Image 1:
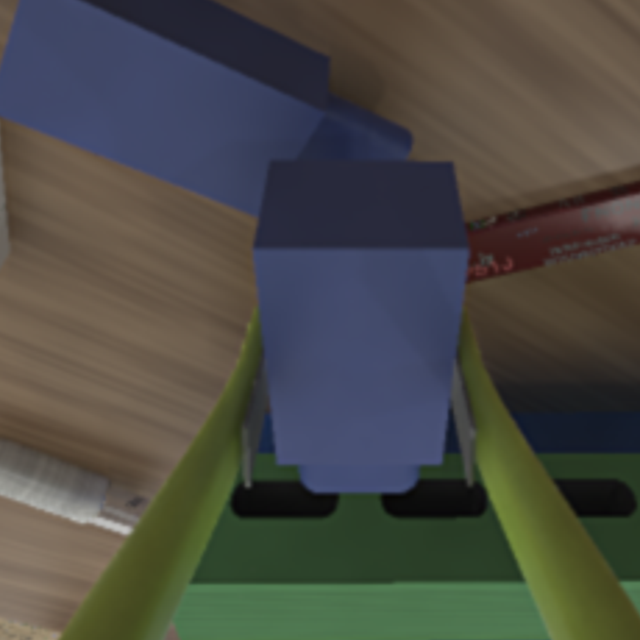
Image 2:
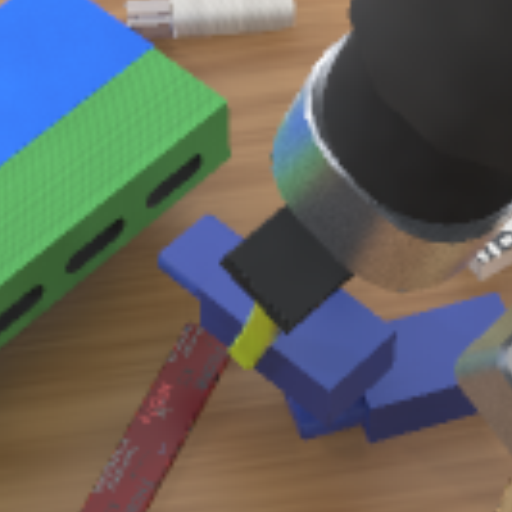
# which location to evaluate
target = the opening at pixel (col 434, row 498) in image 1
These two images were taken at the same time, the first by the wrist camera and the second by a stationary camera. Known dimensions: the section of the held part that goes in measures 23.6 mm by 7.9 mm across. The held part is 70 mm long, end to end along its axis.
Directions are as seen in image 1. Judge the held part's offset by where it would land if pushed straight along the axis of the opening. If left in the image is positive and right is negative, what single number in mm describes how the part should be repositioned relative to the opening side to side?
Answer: -16.1 mm

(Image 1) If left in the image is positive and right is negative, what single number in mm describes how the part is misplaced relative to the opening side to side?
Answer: +16.1 mm

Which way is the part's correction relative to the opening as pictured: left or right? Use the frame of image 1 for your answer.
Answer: Right

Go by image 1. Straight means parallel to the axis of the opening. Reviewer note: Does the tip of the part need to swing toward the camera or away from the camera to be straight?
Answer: The tip needs to swing 2° away from the camera.

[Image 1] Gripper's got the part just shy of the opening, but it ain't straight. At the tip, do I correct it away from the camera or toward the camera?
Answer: Away

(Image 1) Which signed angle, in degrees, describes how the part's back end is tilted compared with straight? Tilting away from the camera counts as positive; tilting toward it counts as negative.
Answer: +2°

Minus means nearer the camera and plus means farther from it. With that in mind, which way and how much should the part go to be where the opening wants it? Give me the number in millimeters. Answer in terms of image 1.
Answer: +7.0 mm

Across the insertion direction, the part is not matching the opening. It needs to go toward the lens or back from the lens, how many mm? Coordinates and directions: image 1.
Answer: Back from the lens, 7.0 mm.

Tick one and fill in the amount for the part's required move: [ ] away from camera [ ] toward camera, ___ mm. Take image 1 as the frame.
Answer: Away from camera, 7.0 mm
